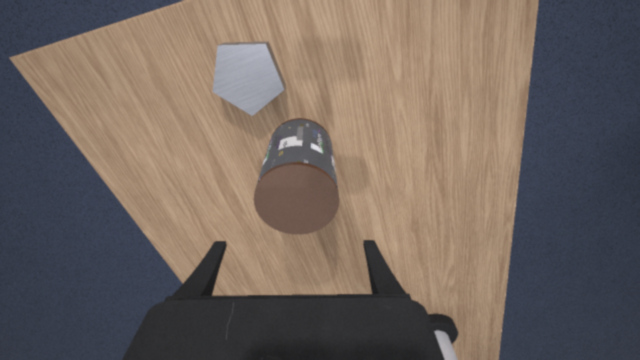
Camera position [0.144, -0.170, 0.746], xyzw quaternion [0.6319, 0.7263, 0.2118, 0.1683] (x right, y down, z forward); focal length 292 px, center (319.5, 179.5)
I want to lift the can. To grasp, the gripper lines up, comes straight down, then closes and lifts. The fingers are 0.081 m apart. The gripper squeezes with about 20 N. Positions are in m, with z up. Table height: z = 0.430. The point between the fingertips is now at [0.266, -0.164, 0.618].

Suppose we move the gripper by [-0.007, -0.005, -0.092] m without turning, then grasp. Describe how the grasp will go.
It slips out as the fingers close.

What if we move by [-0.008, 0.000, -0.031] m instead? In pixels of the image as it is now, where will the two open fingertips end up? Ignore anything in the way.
[237, 201] and [359, 201]

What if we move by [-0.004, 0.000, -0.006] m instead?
[228, 231] and [363, 231]

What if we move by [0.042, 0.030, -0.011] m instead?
[275, 279] and [389, 278]

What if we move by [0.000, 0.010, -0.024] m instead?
[251, 218] and [373, 218]

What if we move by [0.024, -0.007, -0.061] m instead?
[236, 210] and [336, 210]

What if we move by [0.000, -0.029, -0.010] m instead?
[182, 227] and [315, 226]

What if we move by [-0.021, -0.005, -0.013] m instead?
[223, 200] and [360, 200]

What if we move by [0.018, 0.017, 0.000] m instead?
[254, 266] and [382, 265]
